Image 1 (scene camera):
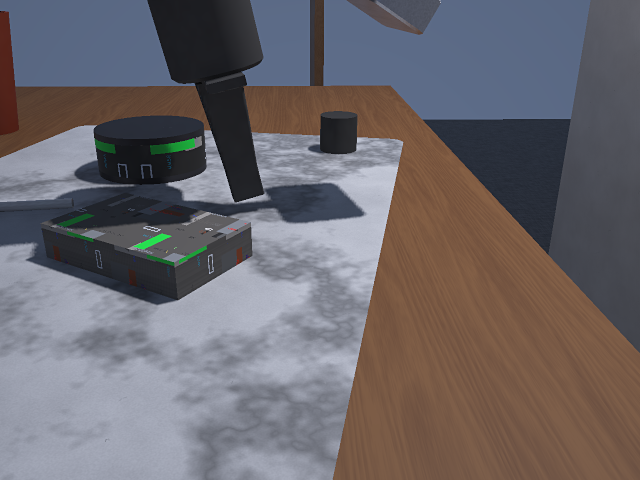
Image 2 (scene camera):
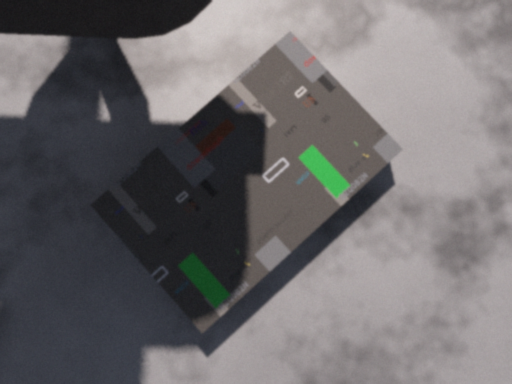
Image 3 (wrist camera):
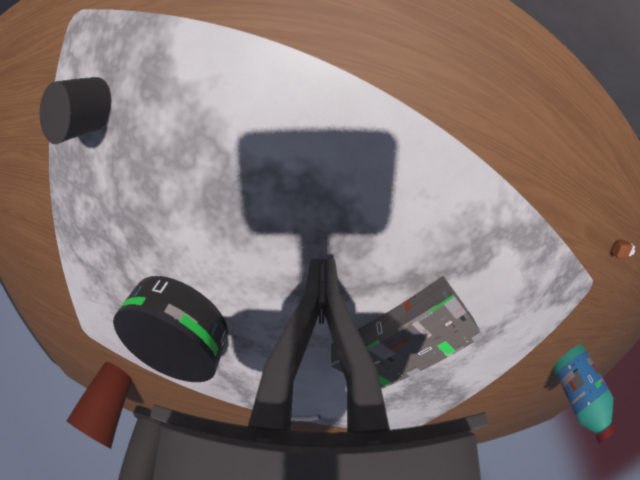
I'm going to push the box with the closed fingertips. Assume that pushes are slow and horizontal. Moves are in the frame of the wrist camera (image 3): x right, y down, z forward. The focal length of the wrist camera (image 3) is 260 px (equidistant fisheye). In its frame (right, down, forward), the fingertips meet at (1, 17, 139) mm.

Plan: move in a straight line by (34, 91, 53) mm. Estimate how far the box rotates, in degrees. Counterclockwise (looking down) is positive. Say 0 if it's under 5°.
39

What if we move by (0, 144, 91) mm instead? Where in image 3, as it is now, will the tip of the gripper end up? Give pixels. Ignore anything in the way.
(321, 399)

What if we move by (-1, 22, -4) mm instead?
(321, 312)
